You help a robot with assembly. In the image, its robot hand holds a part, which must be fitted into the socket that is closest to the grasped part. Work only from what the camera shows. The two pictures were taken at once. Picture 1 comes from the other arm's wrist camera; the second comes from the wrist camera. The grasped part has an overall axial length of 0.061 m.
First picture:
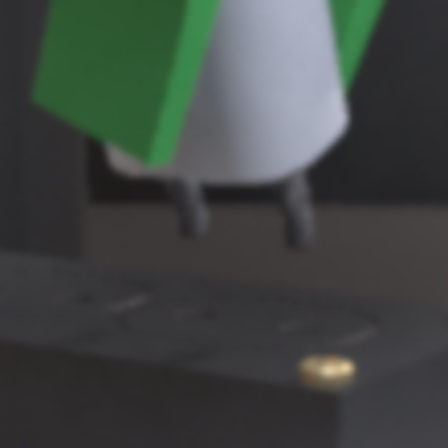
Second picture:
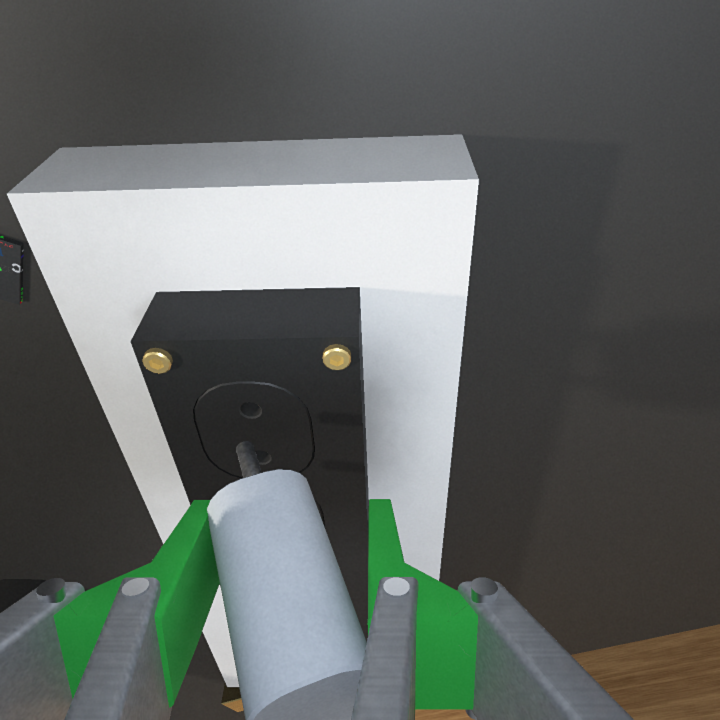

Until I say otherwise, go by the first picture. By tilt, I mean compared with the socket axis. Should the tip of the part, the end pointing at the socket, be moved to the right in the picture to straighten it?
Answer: No

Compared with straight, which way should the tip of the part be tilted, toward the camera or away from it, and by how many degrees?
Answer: Toward the camera, 18°

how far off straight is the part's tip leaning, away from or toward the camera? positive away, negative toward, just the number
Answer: +18°

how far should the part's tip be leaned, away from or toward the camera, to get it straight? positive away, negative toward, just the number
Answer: -18°
